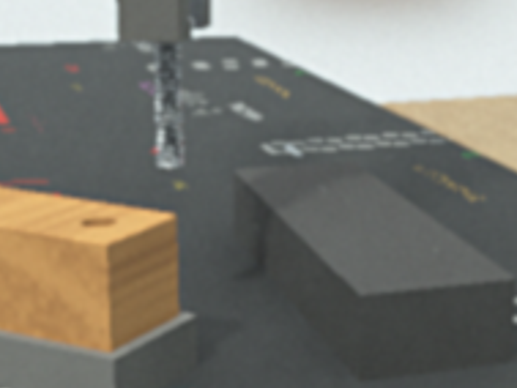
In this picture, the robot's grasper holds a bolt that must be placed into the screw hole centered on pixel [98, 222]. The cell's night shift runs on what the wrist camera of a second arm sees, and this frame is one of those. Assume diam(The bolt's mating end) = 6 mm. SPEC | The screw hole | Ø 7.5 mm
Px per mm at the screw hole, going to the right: 5.0

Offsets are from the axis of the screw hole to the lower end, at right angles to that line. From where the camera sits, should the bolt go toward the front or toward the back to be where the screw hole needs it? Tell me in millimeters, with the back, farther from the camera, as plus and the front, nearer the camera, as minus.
-35.5 mm

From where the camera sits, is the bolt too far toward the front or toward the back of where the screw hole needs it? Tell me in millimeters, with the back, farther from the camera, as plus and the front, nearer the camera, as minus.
+35.5 mm
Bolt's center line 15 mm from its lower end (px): (168, 102)
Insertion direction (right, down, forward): [-0.02, 0.97, 0.24]
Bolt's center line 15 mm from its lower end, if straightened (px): (168, 102)
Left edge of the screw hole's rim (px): (80, 222)
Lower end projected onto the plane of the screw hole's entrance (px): (170, 178)
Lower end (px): (170, 165)
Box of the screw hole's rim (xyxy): [80, 217, 117, 227]
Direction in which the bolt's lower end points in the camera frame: [-0.02, 0.97, 0.24]
